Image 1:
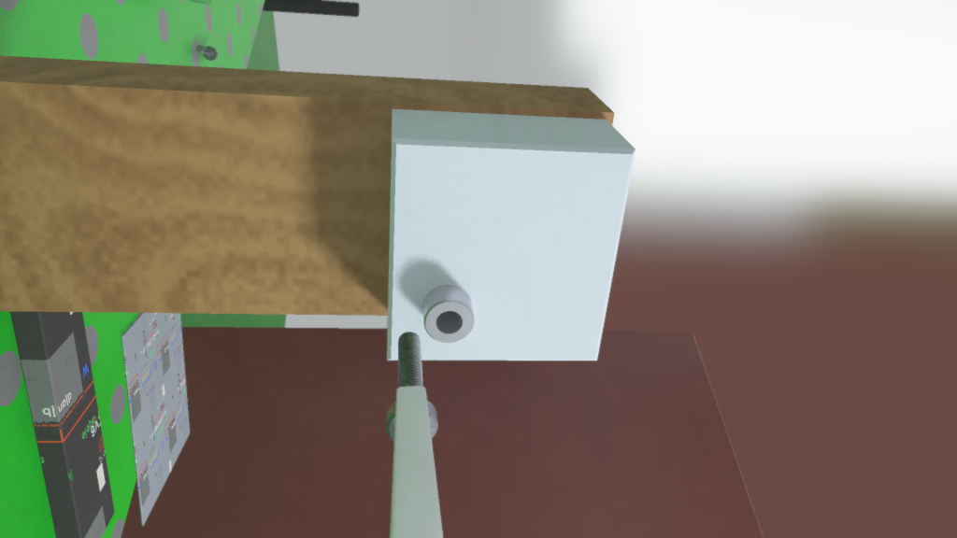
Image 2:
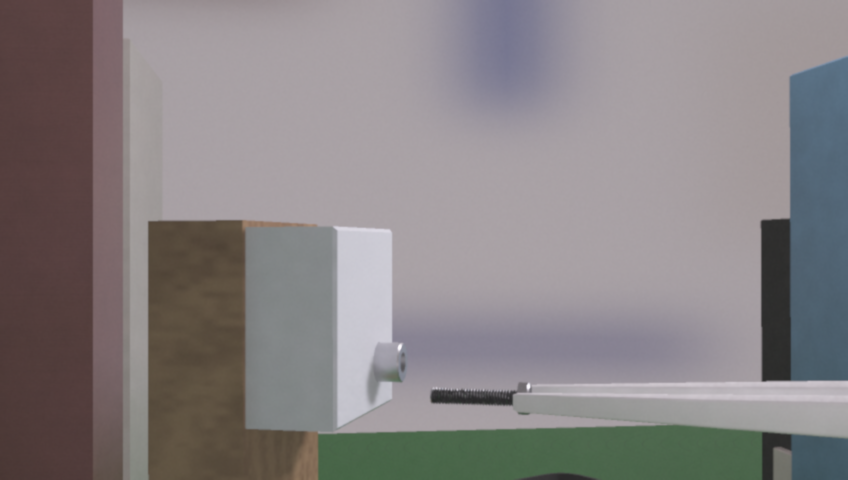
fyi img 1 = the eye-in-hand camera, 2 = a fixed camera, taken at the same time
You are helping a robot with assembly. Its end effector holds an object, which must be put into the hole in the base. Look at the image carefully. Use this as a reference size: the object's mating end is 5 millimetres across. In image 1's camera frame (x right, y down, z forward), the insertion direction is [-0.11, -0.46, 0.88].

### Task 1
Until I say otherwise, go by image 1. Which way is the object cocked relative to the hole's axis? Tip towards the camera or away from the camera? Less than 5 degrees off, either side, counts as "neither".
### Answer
neither
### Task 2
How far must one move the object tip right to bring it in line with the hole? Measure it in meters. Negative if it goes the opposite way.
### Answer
0.0095
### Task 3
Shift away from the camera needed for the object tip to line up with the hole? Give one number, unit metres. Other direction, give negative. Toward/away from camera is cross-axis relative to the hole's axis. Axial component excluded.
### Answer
0.0020
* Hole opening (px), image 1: (449, 322)
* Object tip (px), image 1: (409, 340)
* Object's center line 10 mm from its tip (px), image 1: (410, 366)
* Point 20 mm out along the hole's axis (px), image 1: (456, 372)
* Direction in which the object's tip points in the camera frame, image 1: [-0.11, -0.46, 0.88]
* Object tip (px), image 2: (431, 395)
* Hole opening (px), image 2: (402, 362)
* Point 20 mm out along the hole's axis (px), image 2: (467, 364)
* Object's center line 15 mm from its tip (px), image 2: (480, 397)
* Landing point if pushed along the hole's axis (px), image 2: (402, 394)
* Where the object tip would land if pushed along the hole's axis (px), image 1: (408, 318)
